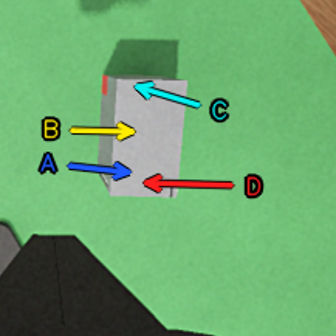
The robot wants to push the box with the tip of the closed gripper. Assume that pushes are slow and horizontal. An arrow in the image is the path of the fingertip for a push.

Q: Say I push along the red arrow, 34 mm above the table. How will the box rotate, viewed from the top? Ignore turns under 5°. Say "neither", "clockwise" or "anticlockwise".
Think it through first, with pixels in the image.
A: The push goes from (231, 185) to (146, 182).
In the image, it goes mostly left.
The center of mass is at (136, 131).
The push's line passes below the center of mass.
Pushing left, below the center of mass, turns it clockwise.
Answer: clockwise
